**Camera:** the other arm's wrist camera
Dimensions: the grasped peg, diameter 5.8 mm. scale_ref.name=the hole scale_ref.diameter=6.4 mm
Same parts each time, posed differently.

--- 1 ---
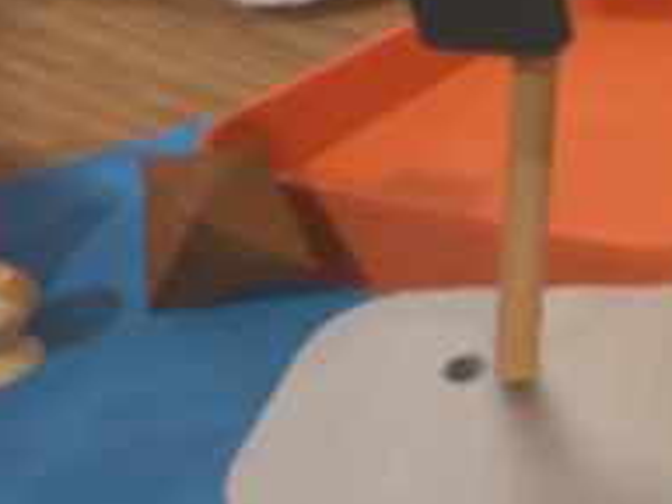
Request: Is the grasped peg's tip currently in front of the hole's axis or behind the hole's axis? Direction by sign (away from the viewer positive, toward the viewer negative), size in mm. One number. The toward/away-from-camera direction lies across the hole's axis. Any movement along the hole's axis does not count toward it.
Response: -4.3
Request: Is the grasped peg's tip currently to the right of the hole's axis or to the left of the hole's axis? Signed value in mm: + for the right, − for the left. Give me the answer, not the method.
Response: +6.4
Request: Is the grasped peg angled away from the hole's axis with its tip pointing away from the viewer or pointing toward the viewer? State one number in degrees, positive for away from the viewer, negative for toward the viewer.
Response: -11

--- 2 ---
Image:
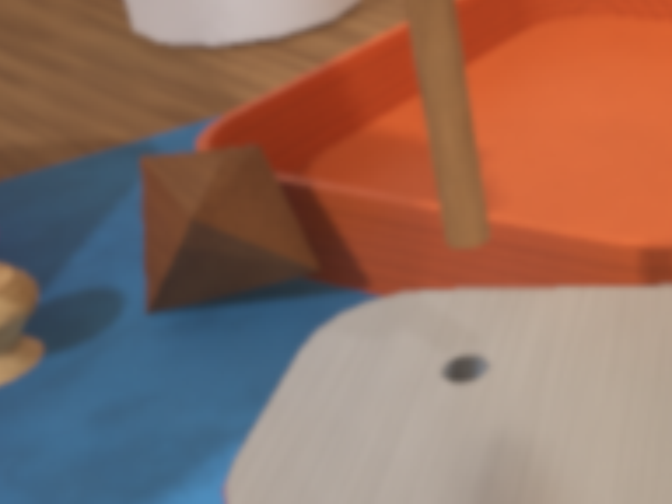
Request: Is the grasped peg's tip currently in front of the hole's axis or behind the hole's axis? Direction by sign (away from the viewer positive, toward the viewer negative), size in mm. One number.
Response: +0.9
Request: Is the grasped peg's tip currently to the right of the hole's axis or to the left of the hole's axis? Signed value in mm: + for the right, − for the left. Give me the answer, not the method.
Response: +2.9
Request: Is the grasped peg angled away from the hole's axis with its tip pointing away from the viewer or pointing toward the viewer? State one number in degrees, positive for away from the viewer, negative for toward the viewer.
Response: 0

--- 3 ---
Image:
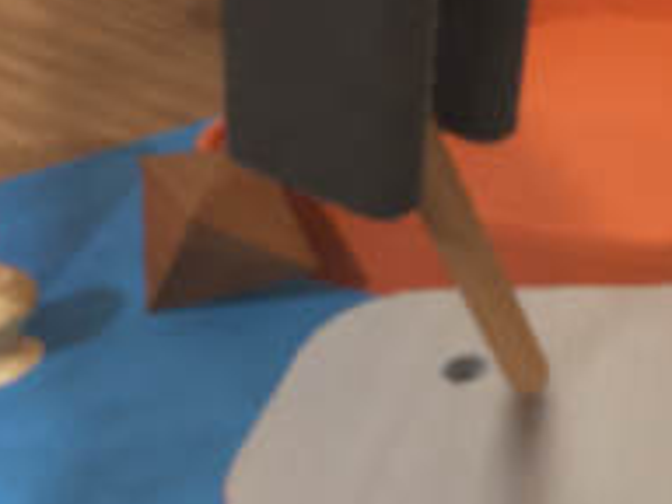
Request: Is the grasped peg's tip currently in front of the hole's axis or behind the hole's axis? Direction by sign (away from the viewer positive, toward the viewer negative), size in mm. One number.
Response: -5.8
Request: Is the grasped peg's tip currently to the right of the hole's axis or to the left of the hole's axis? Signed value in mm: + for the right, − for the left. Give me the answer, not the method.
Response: +8.0
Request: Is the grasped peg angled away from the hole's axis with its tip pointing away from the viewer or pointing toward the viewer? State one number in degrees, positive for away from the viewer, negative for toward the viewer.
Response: +21

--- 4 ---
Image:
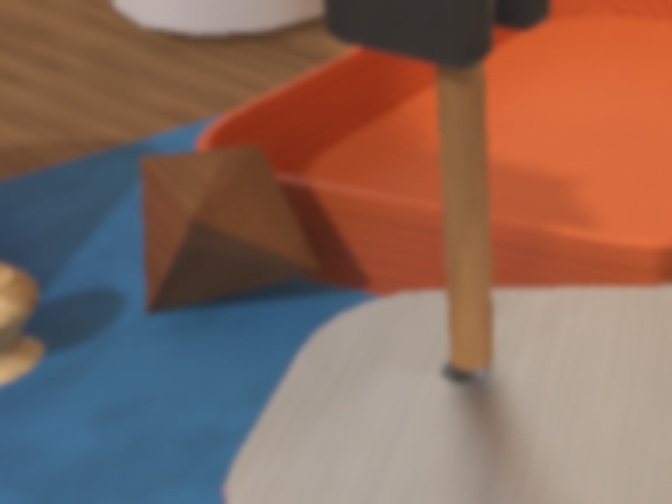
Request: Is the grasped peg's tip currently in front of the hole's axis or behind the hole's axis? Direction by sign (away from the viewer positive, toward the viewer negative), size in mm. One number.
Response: -0.8
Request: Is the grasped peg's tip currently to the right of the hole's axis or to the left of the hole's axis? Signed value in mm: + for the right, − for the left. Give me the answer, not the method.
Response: +1.1
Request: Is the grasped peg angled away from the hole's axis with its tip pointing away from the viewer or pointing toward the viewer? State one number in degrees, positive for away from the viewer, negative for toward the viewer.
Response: +4
